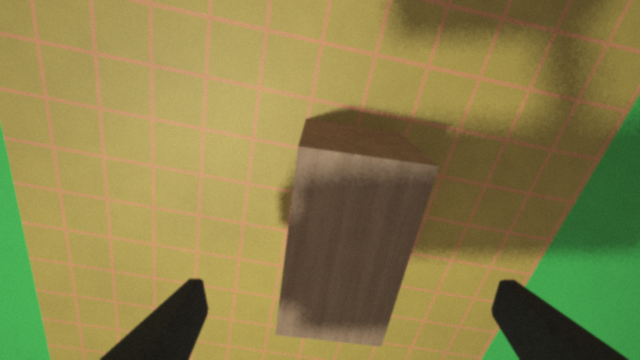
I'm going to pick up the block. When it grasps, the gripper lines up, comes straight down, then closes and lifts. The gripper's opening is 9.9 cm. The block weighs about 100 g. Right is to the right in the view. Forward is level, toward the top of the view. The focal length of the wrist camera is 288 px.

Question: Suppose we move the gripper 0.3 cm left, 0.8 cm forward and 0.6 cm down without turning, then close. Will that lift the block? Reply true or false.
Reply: false

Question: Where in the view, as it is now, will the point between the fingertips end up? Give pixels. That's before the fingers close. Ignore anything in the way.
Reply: (341, 265)

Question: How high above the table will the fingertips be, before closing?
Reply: 5.1 cm

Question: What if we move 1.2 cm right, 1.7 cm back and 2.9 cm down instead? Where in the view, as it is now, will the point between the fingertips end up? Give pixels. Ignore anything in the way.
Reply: (368, 277)

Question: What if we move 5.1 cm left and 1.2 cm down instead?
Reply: (213, 271)

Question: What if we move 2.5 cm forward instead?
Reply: (353, 231)

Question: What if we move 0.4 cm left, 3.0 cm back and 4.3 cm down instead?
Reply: (331, 278)

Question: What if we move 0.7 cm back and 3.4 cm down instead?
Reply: (342, 252)

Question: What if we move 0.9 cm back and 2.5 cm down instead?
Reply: (344, 269)
